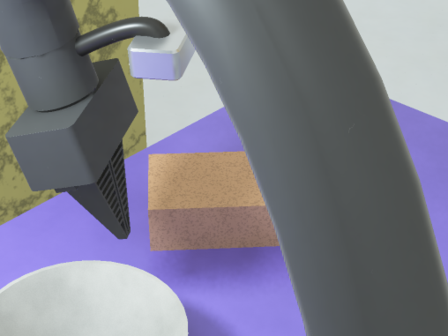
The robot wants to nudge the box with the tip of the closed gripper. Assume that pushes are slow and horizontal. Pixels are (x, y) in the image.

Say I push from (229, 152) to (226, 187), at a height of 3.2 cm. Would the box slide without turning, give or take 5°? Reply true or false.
true
